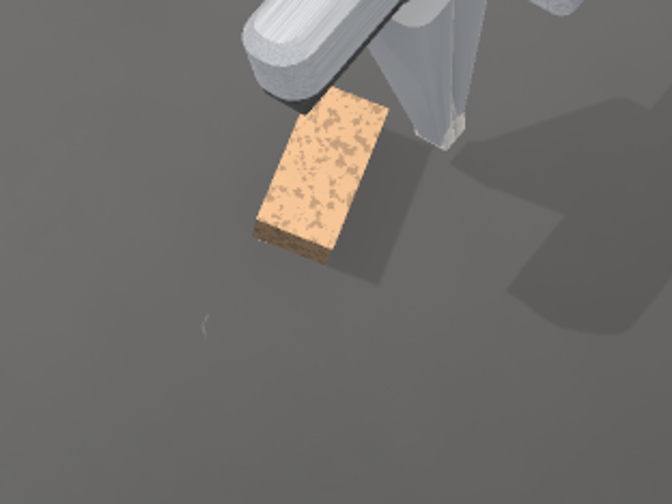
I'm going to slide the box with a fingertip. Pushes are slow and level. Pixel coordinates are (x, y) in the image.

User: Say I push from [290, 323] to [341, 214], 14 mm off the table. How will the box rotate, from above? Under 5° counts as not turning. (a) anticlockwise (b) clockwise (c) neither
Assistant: a
